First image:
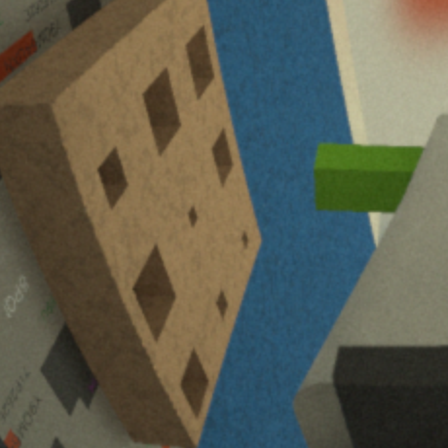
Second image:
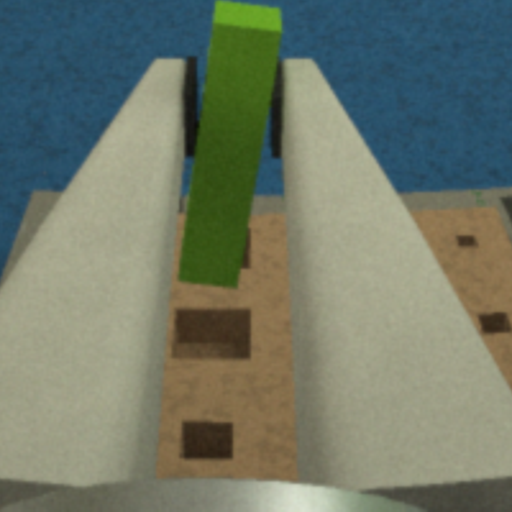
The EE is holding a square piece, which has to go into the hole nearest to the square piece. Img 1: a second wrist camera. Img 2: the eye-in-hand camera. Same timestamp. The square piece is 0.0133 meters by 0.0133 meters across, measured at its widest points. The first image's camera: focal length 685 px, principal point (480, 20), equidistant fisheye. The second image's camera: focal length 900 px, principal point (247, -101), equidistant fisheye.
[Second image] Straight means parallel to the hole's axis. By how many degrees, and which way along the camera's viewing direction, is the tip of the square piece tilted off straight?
2° toward the camera
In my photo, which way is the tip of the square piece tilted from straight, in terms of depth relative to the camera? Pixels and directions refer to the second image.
Toward the camera
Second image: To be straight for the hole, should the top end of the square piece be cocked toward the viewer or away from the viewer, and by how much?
Toward the viewer, 2°
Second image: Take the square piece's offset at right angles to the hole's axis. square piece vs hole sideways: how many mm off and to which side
1.9 mm, right
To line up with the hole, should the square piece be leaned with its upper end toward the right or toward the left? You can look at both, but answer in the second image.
Its upper end should be leaned toward the left.
